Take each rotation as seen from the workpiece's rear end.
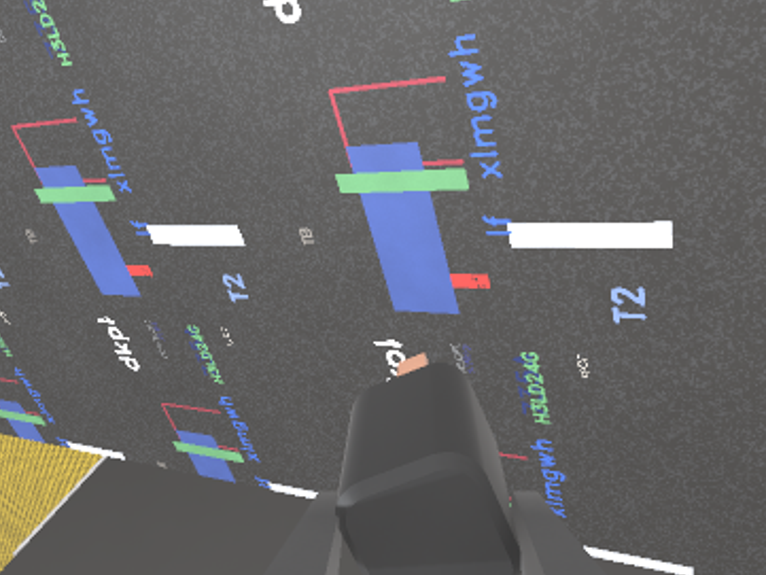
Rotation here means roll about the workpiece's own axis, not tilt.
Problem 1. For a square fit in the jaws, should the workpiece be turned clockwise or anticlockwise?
Clockwise
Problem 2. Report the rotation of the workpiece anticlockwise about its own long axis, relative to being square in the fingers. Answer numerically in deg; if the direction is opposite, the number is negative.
23.0
